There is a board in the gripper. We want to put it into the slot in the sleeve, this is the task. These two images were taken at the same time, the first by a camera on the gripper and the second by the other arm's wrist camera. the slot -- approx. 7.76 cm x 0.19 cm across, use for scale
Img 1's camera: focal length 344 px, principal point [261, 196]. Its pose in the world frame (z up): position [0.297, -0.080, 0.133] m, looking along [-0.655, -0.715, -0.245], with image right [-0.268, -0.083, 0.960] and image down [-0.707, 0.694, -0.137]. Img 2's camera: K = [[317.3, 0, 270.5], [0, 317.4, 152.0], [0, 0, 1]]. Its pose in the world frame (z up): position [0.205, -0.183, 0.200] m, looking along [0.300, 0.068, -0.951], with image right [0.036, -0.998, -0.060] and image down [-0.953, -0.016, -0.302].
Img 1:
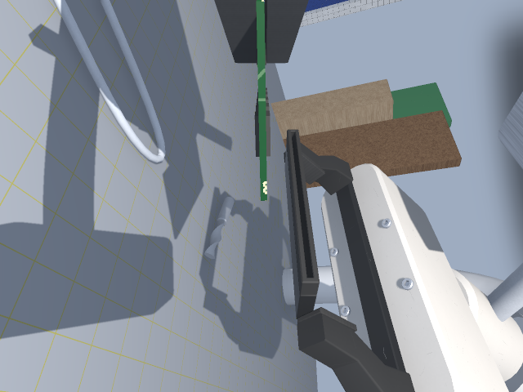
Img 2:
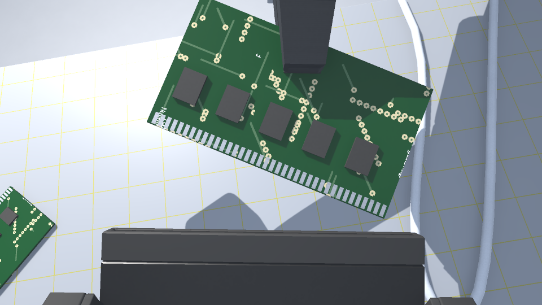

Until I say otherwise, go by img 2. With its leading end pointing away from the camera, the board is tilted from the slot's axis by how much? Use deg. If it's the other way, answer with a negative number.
-1
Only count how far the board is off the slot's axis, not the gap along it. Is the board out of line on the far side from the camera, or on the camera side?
On the far side from the camera, 13.8 mm.
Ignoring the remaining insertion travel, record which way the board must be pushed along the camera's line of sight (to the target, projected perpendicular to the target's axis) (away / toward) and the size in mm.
Toward, 13.8 mm
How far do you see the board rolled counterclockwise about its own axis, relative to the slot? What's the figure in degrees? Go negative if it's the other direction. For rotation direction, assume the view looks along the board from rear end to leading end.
0
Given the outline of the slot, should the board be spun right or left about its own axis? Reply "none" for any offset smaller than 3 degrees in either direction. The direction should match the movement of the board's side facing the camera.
none
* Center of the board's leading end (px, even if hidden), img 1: [263, 156]
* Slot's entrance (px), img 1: [299, 188]
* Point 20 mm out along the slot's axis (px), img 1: [304, 145]
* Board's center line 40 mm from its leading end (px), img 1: [261, 27]
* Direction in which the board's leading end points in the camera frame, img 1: [0.02, 0.92, 0.39]
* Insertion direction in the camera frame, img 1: [0.00, 0.72, 0.70]
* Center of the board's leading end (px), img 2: [265, 170]
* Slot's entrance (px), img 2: [264, 231]
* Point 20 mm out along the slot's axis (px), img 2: [266, 154]
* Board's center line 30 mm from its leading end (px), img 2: [301, 80]
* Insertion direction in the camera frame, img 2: [-0.02, 1.00, -0.03]
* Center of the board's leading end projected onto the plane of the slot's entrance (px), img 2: [264, 221]
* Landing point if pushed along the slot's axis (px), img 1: [263, 188]
